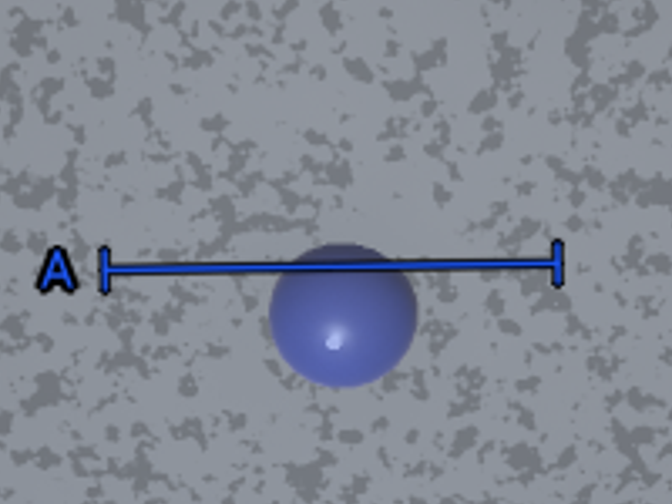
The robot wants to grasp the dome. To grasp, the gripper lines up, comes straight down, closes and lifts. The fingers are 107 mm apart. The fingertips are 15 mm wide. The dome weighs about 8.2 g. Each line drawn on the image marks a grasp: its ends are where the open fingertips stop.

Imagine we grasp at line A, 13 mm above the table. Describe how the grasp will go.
It slips out as the fingers close.
